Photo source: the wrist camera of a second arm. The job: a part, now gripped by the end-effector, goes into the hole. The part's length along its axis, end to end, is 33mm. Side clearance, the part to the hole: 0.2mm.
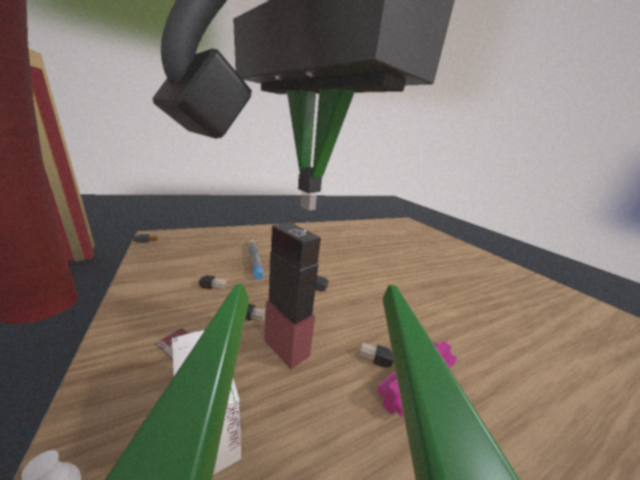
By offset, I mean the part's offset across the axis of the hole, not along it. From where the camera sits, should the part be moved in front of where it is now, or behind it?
in front
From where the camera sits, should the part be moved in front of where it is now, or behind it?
in front
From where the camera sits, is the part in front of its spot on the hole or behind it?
behind
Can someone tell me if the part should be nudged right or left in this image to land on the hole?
It should be nudged left.
